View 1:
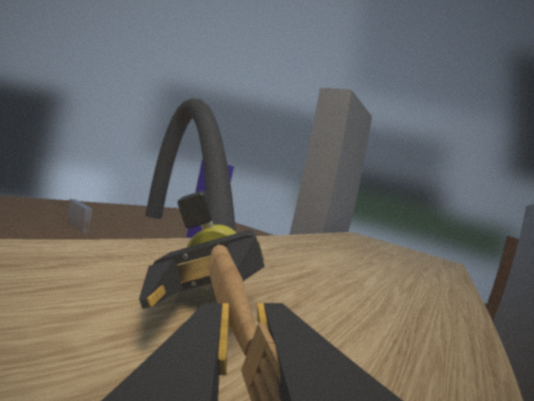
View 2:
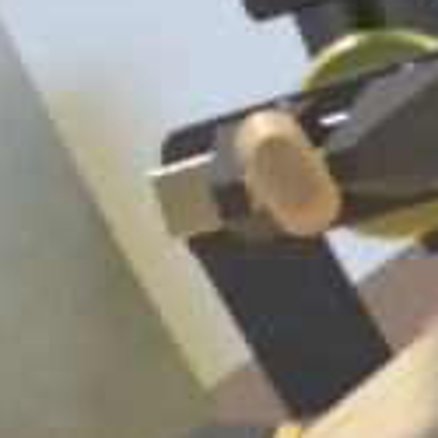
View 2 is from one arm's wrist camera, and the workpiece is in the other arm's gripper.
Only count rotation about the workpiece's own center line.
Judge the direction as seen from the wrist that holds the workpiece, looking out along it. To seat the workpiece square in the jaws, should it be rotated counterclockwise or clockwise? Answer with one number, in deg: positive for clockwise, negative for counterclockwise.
-16

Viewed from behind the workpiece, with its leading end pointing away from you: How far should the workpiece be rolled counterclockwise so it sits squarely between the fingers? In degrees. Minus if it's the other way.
16

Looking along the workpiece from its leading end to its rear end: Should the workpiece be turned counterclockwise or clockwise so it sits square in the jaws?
clockwise

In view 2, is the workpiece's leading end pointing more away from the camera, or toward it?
toward

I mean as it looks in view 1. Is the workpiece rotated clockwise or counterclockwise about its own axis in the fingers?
clockwise
